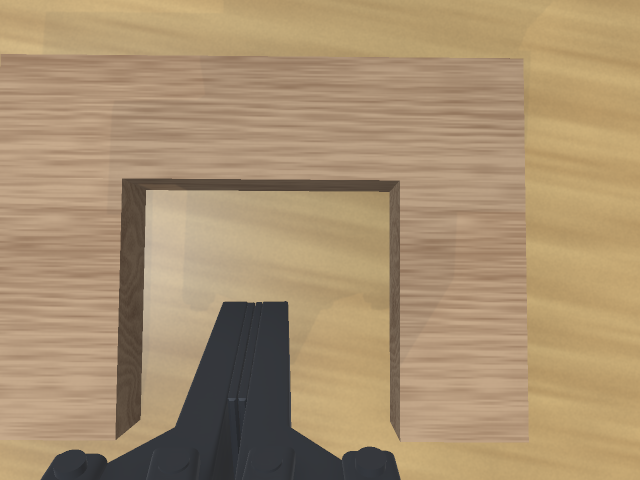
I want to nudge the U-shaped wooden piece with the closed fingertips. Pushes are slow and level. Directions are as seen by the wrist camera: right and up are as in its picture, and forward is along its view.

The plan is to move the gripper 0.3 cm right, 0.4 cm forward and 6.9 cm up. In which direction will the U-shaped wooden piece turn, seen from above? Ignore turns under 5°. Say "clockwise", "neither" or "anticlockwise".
neither

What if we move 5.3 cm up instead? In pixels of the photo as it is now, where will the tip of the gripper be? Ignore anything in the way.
(257, 122)
